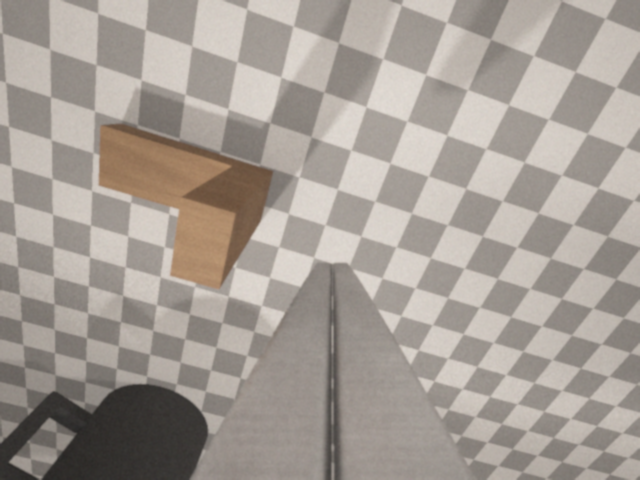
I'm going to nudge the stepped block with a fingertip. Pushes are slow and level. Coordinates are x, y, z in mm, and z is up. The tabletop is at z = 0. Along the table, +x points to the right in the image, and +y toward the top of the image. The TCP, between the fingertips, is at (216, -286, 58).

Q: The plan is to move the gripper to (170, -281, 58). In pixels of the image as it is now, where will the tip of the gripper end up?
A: (196, 252)

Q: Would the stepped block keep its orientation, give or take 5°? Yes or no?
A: No
